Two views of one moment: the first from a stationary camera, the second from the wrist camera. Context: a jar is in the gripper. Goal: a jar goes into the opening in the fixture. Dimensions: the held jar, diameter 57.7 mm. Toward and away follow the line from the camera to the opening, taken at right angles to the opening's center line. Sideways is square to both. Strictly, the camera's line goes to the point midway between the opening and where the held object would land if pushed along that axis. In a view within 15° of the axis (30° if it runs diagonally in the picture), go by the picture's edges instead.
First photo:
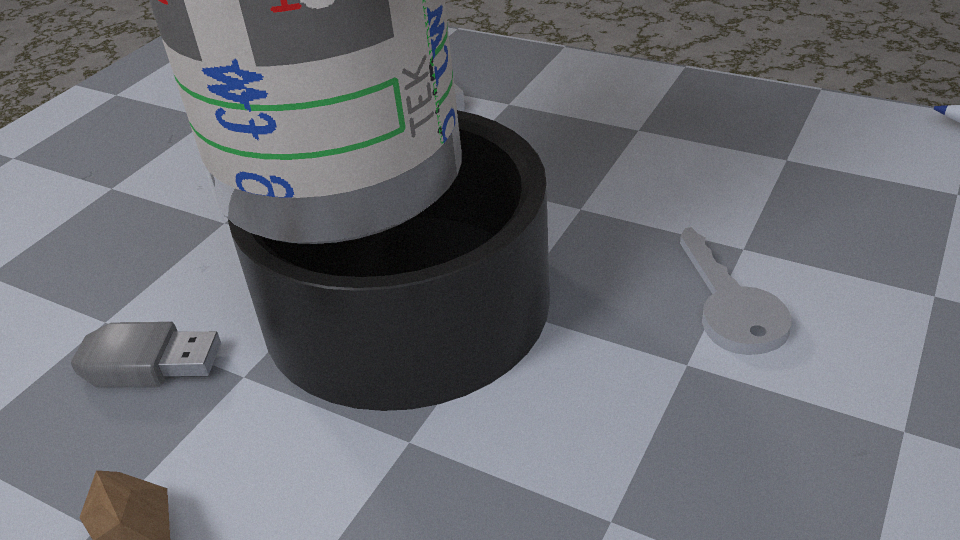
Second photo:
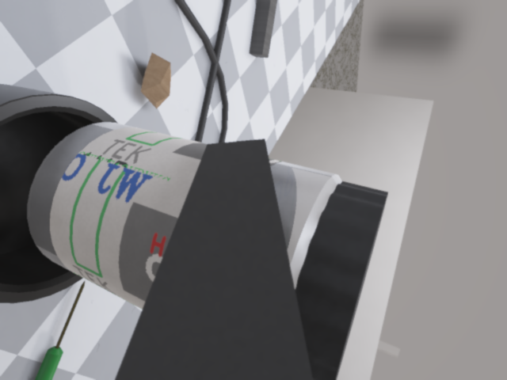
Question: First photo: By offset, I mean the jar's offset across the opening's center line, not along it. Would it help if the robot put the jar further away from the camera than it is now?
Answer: Yes

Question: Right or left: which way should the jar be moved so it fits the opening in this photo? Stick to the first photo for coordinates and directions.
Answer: right
